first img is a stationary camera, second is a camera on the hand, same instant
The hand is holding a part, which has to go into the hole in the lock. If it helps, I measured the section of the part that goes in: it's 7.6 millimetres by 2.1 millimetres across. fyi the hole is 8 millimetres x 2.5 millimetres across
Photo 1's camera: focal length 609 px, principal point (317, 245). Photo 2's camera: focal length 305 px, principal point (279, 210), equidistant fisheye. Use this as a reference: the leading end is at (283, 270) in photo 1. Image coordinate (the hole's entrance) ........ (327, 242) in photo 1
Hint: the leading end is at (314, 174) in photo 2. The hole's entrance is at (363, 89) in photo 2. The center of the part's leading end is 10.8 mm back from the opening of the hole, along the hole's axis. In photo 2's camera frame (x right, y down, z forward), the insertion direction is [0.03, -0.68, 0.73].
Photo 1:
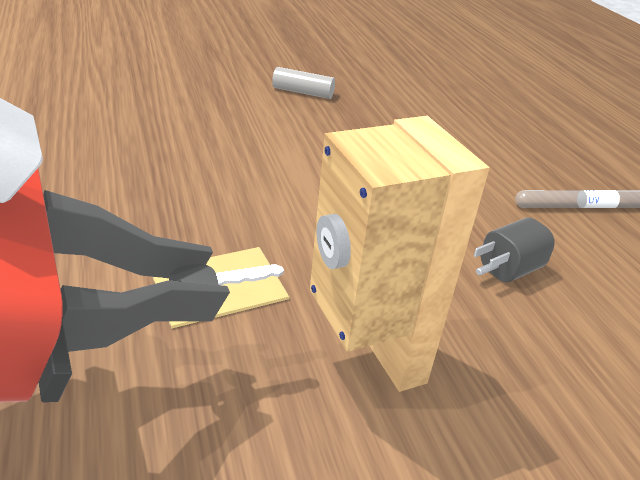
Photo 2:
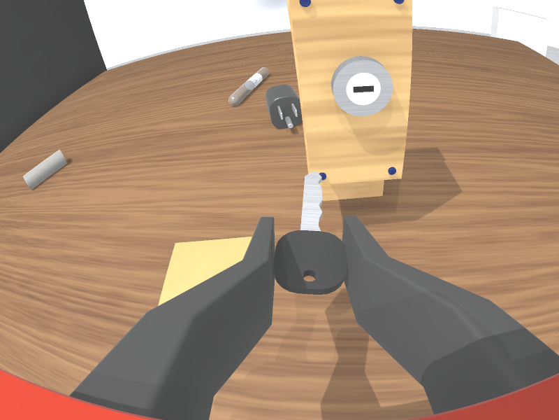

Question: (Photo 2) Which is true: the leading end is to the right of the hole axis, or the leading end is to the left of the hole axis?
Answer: Left
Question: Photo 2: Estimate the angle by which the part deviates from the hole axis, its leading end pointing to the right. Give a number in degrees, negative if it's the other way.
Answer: 5
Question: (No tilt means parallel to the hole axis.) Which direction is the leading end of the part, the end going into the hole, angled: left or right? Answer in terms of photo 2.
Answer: right
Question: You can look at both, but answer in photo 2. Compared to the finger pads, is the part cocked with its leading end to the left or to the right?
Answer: Right
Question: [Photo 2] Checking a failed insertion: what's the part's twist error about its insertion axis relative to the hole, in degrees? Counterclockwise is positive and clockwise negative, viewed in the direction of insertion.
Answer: -7°
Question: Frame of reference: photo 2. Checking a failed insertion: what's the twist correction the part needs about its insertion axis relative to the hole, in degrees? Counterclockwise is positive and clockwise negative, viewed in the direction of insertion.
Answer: 7°
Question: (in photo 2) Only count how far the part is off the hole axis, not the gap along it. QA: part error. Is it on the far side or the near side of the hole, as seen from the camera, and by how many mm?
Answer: Far side, 25.6 mm
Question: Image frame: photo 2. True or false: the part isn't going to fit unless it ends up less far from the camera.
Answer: True
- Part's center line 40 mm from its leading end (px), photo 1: (200, 282)
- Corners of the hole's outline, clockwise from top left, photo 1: (323, 235), (331, 245), (330, 250), (323, 239)
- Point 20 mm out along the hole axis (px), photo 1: (284, 251)
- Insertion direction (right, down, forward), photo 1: [0.92, -0.18, 0.36]
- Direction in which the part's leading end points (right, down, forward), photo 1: [0.95, -0.14, 0.29]
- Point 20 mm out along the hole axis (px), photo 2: (376, 111)
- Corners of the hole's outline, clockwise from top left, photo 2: (353, 86), (373, 85), (373, 91), (353, 92)
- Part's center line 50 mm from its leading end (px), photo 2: (309, 280)
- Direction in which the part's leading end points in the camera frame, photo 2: [0.11, -0.69, 0.71]
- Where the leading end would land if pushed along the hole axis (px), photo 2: (312, 159)
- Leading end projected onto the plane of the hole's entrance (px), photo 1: (303, 265)
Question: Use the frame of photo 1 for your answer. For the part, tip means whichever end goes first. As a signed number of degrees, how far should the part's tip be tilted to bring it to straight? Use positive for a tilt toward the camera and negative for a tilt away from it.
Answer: -4°
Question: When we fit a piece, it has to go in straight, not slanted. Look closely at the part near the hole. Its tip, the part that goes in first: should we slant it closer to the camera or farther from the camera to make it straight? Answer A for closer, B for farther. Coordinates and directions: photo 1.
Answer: B
